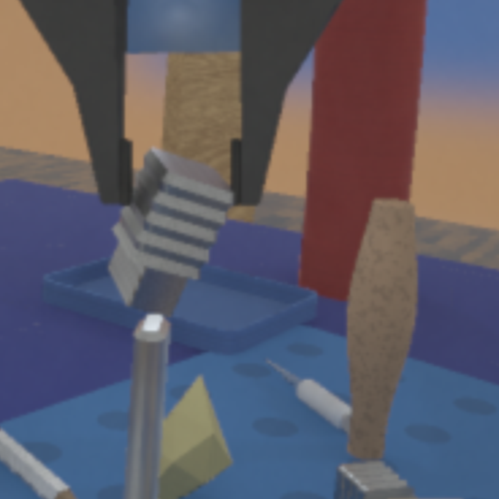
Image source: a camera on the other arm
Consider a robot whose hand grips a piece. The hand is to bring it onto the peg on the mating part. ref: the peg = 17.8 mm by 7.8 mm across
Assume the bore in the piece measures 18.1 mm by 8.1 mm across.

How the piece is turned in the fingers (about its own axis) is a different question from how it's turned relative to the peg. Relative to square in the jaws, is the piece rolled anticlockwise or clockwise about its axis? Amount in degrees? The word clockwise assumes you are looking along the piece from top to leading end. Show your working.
Across its leading end, its midline runs from (116, 286) to (160, 298)
Square in the fingers, that would run from (116, 282) to (160, 302)
So it's rolled about 24° anticlockwise
Final answer: anticlockwise, 24°
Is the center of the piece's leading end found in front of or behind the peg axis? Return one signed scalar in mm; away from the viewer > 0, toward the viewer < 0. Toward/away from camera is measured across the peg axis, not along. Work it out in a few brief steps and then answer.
Leading end at (138, 292), peg at (152, 322)
Gap along the axis ≈ 6.5 mm
Pushed straight on, it lands at (137, 316)
Its miss has a component of 4.3 px away from the viewer
Scale that way ≈ 1.25 px/mm
Offset = 4.3 / 1.25 = 3.4 mm
Final answer: 3.4
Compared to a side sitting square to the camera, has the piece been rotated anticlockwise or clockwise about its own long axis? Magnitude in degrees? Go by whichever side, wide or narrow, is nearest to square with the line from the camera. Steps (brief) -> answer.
Across its leading end, its midline runs from (116, 286) to (160, 298)
Square to the camera, that would run from (116, 282) to (160, 302)
So it's rolled about 24° anticlockwise
Final answer: anticlockwise, 24°
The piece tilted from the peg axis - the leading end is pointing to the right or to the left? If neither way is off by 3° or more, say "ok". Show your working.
Leading end at (138, 292)
30 mm back along its center line: (184, 186)
If it were straight, that would be at (146, 175)
The difference has a component of 39.3 px to the right
At about 4.07 px/mm, that's 39.3 / 4.07 = 9.7 mm
Its top leans asin(9.7 / 30) = 19° that way, so its leading end points to the left
Final answer: left
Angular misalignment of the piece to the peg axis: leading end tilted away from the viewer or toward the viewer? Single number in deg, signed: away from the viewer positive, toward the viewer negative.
5
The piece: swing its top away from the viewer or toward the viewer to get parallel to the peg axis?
away
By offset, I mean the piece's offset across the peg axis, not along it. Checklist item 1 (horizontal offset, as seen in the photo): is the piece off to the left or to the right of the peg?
Left
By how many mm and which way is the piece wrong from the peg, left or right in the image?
4.1 mm left
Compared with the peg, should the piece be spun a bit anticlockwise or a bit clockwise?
clockwise
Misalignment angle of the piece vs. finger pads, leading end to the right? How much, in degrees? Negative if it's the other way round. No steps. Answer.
-24
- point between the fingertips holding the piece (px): (180, 205)
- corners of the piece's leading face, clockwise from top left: (107, 267), (149, 278), (172, 319), (126, 307)
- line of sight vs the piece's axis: 70°
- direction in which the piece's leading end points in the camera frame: [-0.38, 0.89, 0.26]
